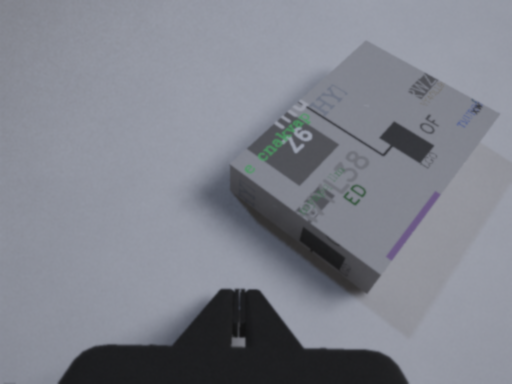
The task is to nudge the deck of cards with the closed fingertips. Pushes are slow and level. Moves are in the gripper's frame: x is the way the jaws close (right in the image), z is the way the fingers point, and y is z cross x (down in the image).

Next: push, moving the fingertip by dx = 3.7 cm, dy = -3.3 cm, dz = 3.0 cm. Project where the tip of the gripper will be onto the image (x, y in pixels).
[332, 192]

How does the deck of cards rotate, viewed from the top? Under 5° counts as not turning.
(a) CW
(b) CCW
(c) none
c
